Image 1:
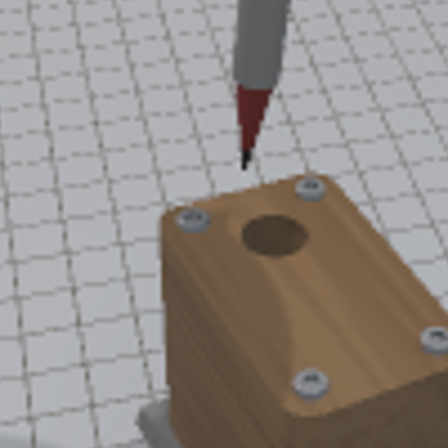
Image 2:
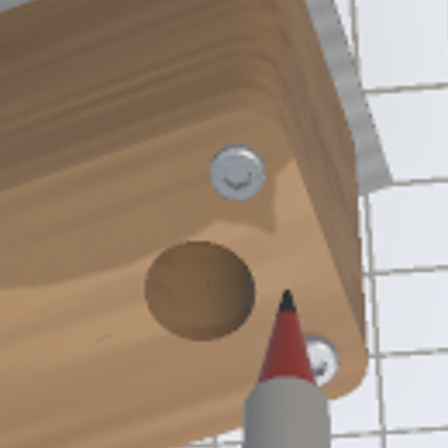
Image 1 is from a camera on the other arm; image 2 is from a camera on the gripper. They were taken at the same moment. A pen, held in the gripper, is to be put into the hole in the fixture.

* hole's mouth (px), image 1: (274, 235)
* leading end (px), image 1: (244, 168)
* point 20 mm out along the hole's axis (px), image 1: (277, 136)
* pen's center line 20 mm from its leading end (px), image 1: (256, 66)
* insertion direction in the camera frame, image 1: [-0.12, 0.73, 0.67]
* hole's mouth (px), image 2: (200, 292)
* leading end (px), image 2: (287, 293)
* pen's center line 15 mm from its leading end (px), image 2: (286, 390)
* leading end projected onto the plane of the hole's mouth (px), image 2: (287, 254)
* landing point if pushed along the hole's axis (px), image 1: (244, 204)

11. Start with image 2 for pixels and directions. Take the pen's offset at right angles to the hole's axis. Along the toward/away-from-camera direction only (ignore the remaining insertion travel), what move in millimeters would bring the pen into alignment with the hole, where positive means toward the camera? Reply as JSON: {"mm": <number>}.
{"mm": -4.6}

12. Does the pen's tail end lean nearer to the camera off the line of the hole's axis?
no

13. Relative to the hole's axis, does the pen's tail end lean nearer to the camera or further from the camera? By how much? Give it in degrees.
further, 5 degrees

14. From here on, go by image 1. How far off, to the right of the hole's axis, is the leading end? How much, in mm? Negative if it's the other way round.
-5.1

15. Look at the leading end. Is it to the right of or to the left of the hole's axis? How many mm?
left, 5.1 mm
